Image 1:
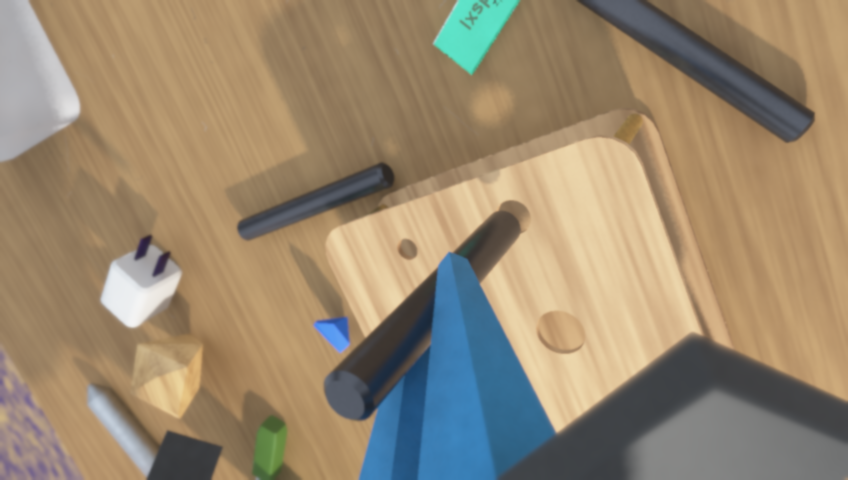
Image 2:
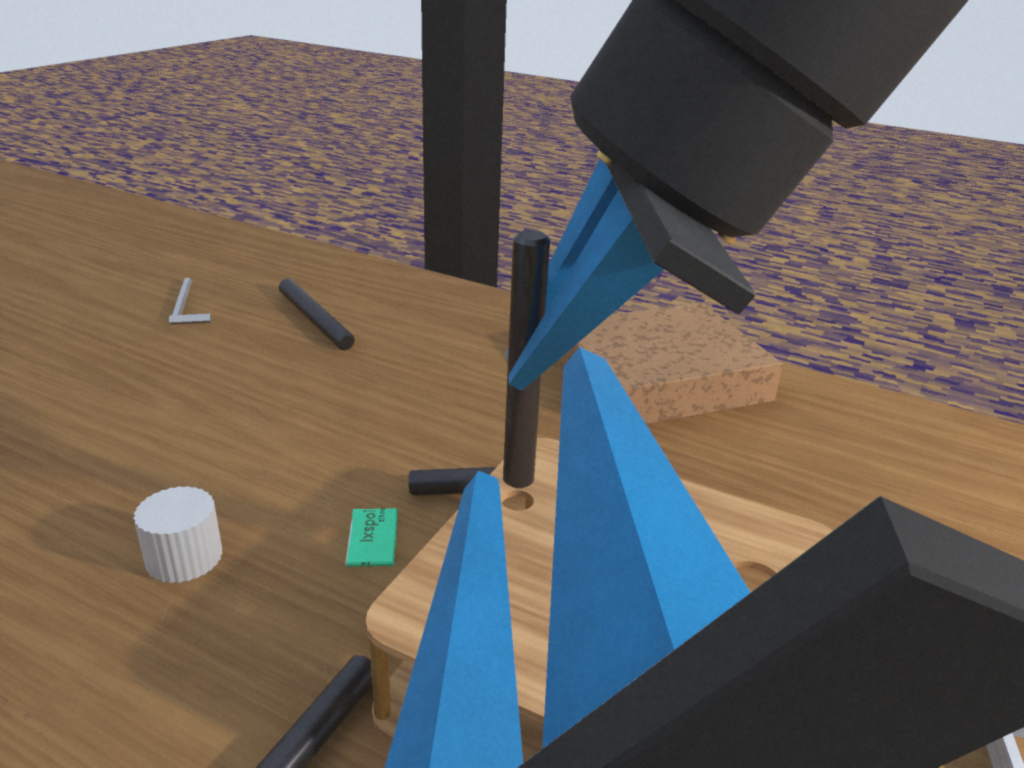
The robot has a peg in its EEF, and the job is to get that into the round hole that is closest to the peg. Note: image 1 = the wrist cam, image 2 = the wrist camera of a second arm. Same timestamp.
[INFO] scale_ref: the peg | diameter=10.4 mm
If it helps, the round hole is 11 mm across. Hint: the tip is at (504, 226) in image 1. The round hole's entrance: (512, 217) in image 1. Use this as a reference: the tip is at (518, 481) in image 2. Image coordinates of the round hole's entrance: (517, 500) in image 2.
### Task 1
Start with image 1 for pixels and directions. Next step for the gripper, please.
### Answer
It's lined up and straight, so slide it straight in.
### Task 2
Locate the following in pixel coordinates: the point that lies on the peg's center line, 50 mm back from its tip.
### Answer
(430, 306)
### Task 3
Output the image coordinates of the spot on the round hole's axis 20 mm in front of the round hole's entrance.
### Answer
(489, 242)
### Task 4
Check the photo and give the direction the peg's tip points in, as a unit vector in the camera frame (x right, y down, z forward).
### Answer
[0.43, -0.38, 0.82]
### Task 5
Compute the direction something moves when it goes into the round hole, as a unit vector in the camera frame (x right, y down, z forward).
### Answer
[0.43, -0.38, 0.82]
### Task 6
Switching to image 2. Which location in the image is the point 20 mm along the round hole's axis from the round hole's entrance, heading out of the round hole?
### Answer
(520, 450)
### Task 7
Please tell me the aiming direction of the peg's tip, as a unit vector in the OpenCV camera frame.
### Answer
[-0.04, 0.86, 0.50]
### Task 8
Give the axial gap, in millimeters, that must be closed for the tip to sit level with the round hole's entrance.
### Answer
8 mm
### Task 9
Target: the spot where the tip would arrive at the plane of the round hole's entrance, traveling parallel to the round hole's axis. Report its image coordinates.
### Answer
(517, 499)
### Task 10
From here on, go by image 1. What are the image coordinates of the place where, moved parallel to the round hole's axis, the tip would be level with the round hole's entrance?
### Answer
(513, 217)
